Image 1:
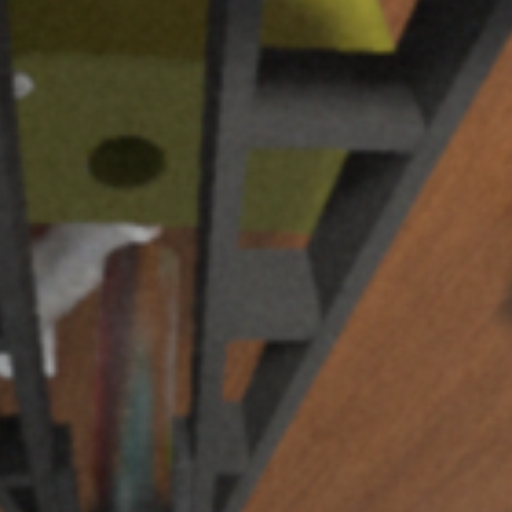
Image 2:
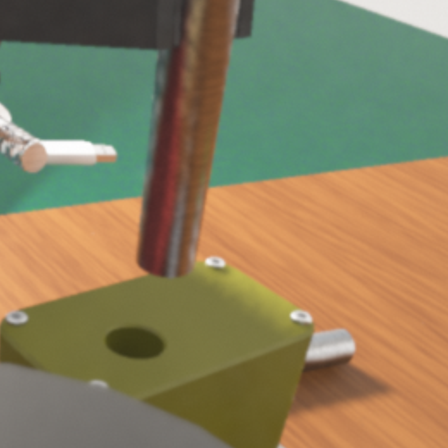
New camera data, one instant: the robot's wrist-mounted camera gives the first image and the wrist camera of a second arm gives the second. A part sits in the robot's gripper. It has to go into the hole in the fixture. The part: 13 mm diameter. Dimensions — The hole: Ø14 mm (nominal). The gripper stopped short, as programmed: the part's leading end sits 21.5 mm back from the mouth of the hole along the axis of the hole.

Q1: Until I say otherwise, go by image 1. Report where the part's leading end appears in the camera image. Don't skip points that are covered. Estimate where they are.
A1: (141,264)
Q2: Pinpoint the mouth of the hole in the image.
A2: (125,164)
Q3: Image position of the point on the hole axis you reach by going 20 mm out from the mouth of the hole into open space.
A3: (129,246)
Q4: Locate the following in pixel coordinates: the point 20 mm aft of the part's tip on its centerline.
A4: (135,362)
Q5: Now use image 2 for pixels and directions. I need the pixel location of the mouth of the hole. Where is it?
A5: (135,340)
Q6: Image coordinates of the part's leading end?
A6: (165,260)
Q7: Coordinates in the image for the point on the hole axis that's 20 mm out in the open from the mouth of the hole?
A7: (147,263)
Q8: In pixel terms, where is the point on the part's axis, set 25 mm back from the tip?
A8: (180,151)
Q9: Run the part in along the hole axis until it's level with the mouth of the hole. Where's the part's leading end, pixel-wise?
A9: (151,344)
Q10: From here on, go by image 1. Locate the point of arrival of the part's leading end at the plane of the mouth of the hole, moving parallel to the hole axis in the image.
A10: (136,176)
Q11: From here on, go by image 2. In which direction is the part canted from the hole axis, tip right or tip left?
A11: Right
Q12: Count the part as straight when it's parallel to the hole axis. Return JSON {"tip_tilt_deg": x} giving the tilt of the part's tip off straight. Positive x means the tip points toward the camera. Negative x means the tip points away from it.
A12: {"tip_tilt_deg": -6}
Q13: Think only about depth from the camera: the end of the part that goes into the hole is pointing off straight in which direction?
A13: Away from the camera
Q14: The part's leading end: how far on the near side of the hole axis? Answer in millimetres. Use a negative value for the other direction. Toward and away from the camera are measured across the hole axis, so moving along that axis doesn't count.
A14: 0.6
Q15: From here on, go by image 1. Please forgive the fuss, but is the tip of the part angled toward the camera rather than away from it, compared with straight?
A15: Yes
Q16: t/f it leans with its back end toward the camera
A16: false
